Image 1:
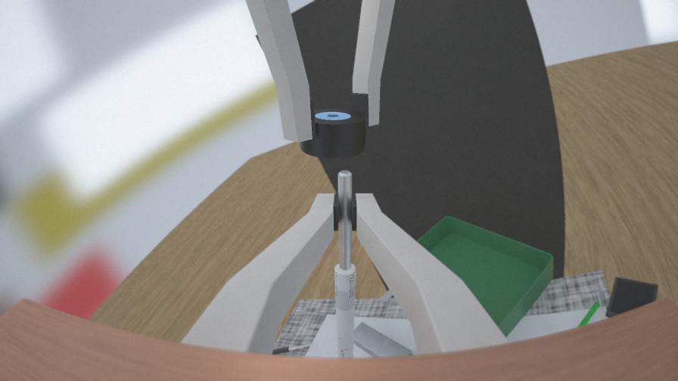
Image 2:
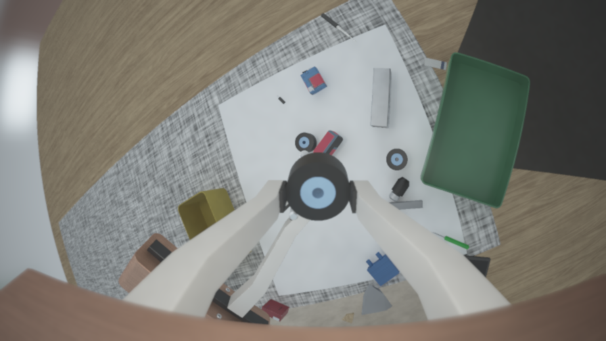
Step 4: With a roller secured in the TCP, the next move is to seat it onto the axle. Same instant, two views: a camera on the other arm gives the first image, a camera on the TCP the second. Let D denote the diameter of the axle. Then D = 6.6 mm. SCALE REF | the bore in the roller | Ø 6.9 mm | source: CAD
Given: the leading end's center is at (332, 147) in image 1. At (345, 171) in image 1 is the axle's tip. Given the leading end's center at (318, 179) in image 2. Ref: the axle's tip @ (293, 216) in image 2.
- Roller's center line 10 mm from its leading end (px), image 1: (332, 130)
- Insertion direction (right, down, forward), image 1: [0.01, 0.91, 0.42]
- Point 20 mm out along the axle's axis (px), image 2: (290, 231)
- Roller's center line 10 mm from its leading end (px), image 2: (318, 186)
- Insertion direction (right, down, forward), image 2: [0.06, -0.32, 0.94]
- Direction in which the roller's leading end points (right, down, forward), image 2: [0.06, -0.37, 0.93]
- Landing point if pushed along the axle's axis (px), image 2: (318, 178)
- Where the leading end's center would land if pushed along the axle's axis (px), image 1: (332, 152)
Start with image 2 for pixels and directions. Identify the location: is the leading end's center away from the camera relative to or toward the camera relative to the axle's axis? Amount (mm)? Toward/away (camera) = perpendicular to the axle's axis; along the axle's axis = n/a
Toward, 29.7 mm
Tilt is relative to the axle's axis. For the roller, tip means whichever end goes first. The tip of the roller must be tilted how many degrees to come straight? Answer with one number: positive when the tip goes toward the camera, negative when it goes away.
-3°
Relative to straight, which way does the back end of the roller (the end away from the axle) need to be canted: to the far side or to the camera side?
Camera side
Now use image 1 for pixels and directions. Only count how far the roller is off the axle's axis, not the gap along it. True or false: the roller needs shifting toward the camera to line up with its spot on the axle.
True
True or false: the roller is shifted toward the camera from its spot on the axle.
False
